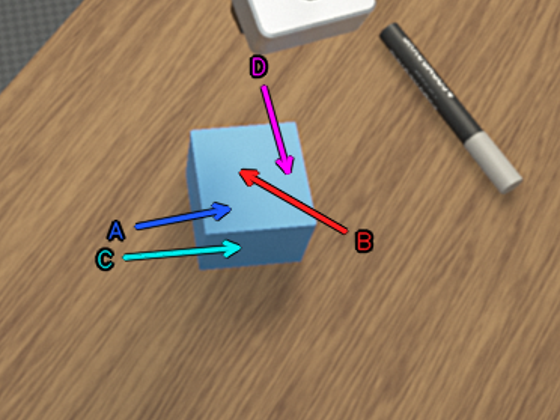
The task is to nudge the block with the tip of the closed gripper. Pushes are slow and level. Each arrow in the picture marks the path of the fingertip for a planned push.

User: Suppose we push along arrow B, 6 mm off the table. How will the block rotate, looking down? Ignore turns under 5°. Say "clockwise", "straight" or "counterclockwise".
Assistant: counterclockwise
